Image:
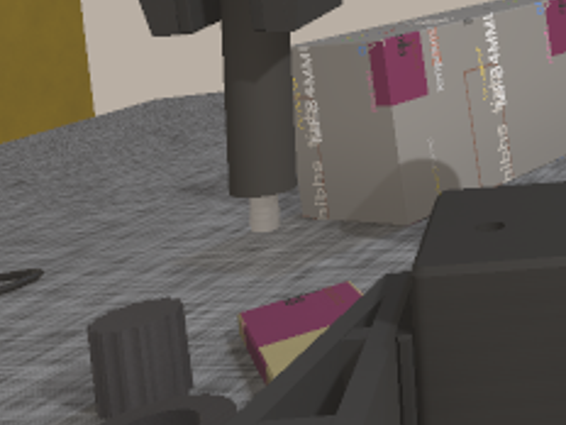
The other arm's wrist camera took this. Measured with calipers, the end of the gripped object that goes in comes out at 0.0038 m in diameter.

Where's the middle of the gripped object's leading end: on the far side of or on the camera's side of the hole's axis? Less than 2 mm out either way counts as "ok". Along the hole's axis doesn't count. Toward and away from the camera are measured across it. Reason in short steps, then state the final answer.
Tip at x=265, y=228, hole at x=489, y=226
Gap along the axis ≈ 0.2 mm
Pushed straight in, it lands at x=265, y=229
Its miss has a component of 24.6 px away from the camera
Scale that way ≈ 2.11 px/mm
Offset = 24.6 / 2.11 = 11.7 mm
So: Far side
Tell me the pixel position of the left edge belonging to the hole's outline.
x=473, y=228
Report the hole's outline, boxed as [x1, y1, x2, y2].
[473, 221, 505, 231]
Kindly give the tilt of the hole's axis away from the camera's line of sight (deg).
74 degrees
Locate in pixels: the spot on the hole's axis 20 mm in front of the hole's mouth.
x=480, y=76
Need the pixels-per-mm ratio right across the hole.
7.5
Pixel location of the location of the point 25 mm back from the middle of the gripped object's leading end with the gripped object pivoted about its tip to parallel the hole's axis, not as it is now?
x=256, y=47
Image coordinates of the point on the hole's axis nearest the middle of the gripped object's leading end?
x=489, y=225
